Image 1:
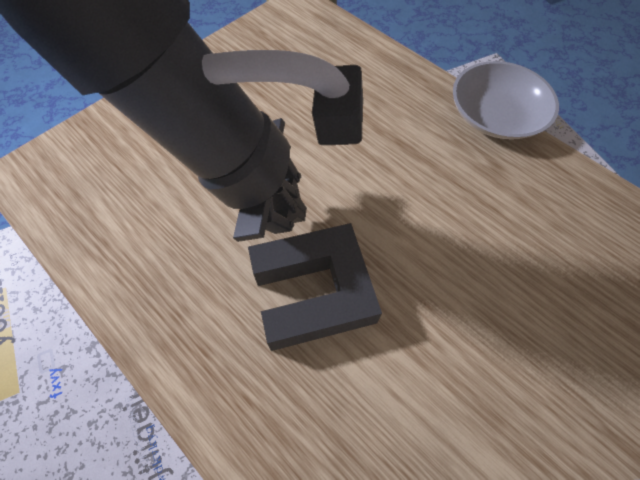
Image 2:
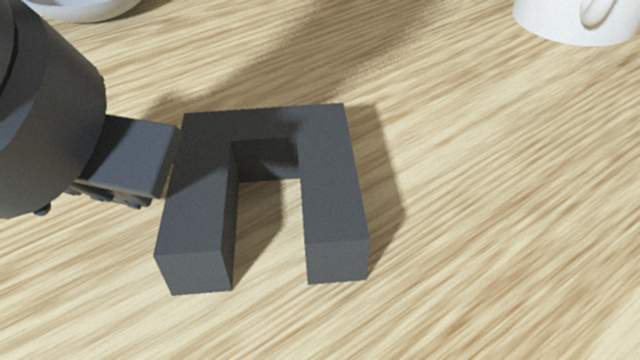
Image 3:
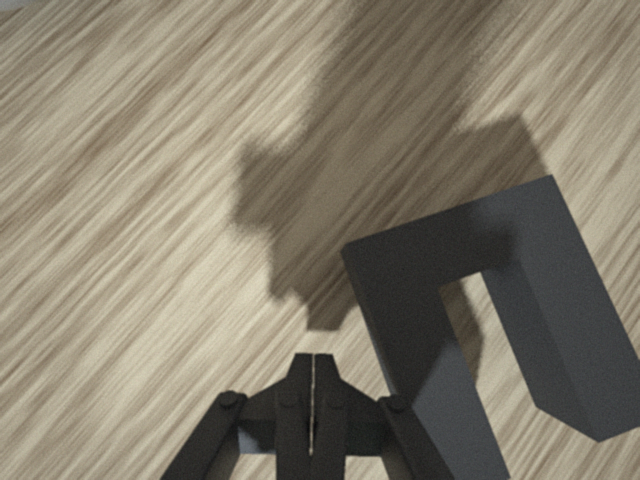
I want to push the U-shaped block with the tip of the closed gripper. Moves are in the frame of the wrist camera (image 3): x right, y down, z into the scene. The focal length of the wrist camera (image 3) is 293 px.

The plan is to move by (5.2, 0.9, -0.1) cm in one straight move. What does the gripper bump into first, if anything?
The U-shaped block

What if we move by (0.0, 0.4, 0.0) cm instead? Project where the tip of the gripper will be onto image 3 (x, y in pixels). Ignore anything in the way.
(313, 380)

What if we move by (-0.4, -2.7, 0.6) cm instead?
(302, 281)
